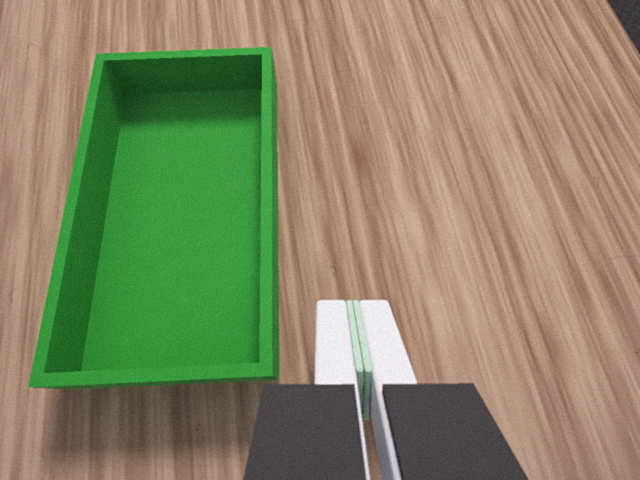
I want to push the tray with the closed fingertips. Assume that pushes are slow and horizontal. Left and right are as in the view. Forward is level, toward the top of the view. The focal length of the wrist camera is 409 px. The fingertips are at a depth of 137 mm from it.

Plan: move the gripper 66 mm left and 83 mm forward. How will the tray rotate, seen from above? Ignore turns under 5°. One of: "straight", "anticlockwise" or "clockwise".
anticlockwise
